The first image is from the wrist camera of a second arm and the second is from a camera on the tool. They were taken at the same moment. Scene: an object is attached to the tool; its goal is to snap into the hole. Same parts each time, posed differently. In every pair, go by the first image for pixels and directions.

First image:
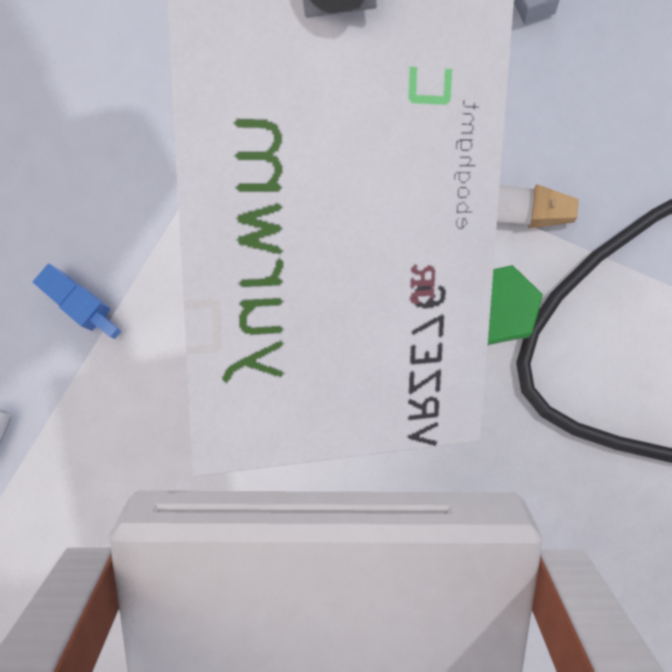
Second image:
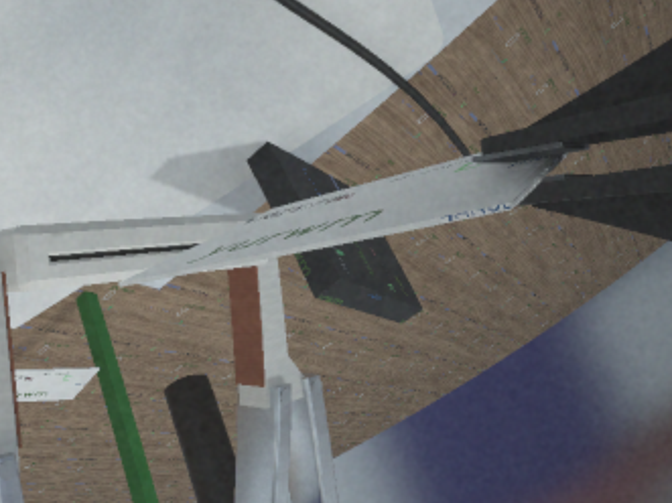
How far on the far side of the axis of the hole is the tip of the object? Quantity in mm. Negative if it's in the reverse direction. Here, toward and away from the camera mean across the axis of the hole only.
0.1
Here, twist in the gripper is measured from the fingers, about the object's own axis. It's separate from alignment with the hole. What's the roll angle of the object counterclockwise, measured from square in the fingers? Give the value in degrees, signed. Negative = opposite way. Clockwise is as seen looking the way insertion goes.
15
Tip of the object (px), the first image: (345, 457)

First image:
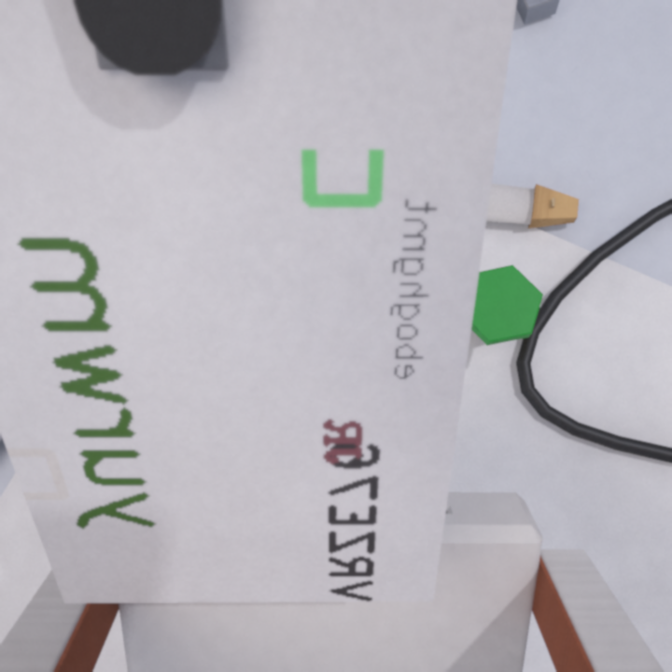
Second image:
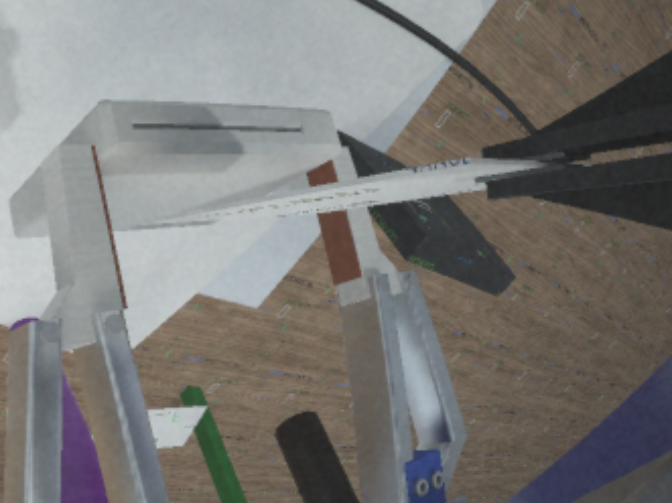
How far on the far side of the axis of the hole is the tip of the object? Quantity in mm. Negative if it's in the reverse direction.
-23.9
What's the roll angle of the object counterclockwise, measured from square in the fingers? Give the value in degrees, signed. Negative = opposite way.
0
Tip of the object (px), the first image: (249, 600)
